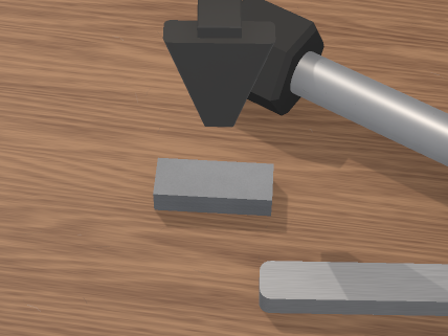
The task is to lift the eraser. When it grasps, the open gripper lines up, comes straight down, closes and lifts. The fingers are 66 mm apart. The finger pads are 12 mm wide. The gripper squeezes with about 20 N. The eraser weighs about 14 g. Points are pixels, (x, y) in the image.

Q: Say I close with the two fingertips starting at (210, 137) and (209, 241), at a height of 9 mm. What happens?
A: It's held firmly, and lifts cleanly.
